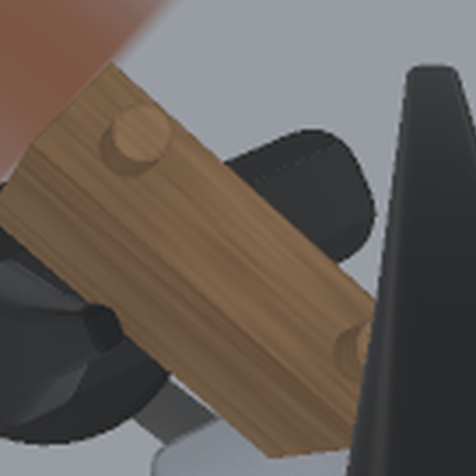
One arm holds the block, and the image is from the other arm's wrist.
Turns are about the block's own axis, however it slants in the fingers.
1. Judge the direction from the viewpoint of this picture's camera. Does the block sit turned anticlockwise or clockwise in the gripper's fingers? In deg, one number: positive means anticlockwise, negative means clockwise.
24
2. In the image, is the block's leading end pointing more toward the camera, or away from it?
Toward
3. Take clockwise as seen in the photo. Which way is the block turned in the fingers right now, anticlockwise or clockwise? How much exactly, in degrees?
24° anticlockwise
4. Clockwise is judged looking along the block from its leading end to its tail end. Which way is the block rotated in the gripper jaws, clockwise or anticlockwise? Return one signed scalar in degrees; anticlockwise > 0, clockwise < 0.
24
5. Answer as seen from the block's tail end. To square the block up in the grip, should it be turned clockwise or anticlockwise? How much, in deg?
24° anticlockwise
